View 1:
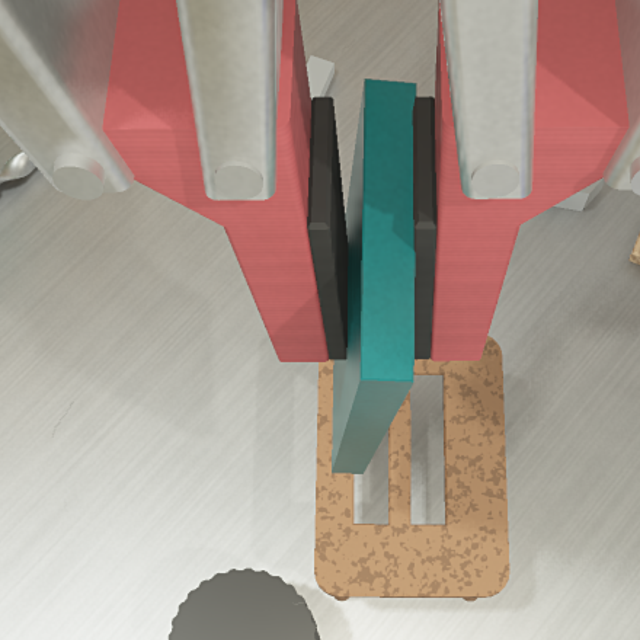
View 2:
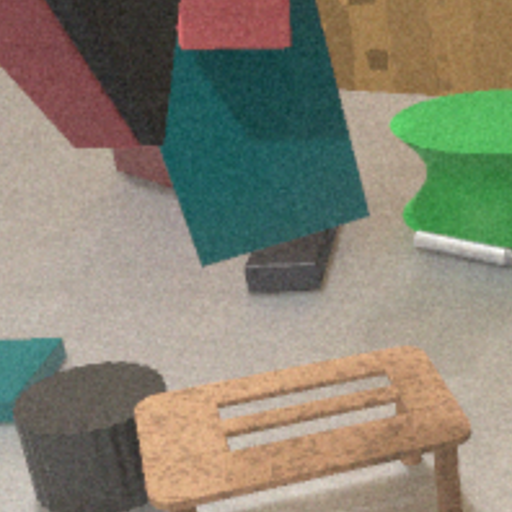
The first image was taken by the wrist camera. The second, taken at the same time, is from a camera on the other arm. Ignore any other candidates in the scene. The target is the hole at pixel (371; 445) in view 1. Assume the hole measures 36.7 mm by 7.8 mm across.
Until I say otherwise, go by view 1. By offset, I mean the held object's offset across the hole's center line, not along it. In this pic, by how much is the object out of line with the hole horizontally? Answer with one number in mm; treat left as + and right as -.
+5 mm

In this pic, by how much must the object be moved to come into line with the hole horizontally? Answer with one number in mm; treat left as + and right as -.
-5 mm

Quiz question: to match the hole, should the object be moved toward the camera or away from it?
Toward it

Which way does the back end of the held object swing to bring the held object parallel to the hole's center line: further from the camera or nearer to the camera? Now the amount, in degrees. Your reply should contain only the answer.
9° further

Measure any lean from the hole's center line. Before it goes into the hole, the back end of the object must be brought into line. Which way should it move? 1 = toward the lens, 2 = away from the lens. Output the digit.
2

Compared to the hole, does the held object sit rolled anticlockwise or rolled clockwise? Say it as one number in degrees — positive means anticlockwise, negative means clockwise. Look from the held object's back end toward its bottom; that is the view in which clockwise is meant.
0

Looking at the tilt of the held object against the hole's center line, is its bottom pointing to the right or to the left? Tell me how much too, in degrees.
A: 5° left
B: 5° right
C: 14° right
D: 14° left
A

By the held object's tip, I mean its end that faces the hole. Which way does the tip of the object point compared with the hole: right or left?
Left
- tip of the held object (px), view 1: x=348, y=383
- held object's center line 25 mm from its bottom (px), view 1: x=359, y=343
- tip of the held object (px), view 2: x=284, y=235
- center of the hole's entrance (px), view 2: x=306, y=392
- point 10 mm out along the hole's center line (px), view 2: x=300, y=350
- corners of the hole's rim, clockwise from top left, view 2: x=216, y=401, x=385, y=367, x=394, y=383, x=221, y=419
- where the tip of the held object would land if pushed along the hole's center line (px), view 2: x=305, y=381
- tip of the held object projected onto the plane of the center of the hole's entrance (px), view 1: x=351, y=442
